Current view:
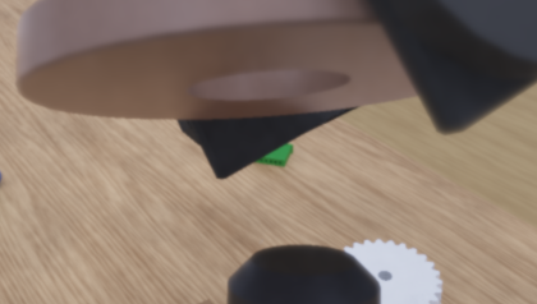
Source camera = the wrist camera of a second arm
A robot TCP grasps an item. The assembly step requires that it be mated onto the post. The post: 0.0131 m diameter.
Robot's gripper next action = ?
Swing the item's rear end 5° right and 12° closer to the camera, pivoting on its leading end. Move the item 3 mm right and 1 mm farther from the camera. Then push it straight on.
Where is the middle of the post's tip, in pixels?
x=303, y=258
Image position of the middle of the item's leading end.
x=269, y=86
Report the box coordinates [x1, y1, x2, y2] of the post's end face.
[251, 244, 356, 275]
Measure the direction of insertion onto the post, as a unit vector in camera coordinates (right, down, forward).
[-0.01, 1.00, -0.06]
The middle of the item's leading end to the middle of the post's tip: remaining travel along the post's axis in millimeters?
15 mm
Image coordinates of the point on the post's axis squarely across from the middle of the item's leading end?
x=304, y=86
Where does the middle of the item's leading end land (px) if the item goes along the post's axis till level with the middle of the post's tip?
x=267, y=262
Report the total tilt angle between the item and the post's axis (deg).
13°
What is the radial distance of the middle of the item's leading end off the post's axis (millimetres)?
3 mm
